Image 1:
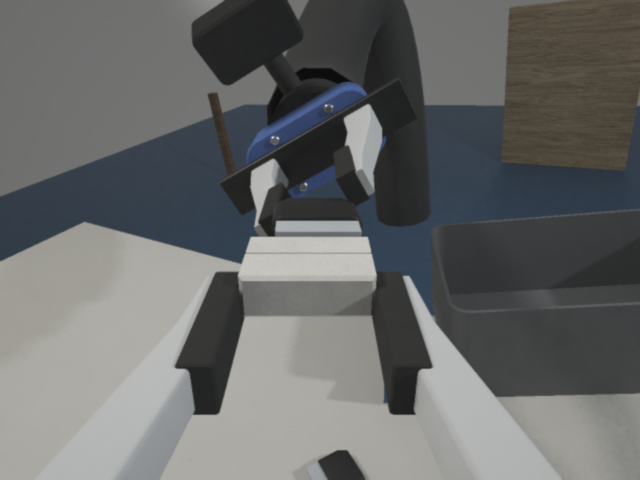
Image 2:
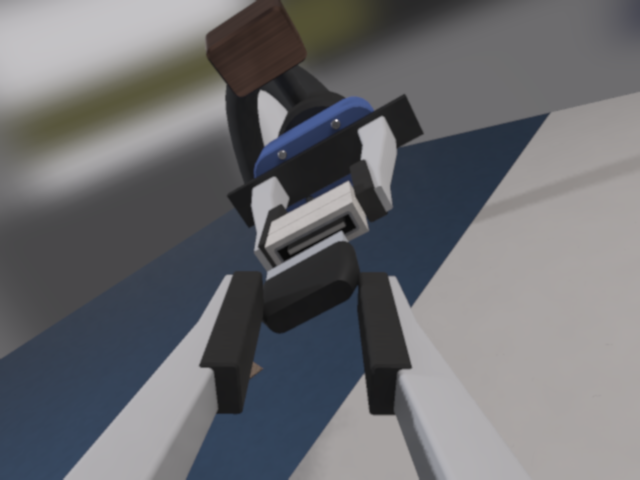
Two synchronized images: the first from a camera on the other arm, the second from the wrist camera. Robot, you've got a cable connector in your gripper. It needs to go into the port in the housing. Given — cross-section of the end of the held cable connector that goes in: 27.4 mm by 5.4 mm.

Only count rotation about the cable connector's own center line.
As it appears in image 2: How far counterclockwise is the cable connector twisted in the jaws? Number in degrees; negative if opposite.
30.7

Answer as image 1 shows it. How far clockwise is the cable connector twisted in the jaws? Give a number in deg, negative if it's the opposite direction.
30.7

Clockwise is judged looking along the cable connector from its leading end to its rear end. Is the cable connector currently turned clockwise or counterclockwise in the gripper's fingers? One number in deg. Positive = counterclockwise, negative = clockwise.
-30.7

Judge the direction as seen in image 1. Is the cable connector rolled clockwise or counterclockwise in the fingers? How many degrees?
clockwise, 30.7 degrees
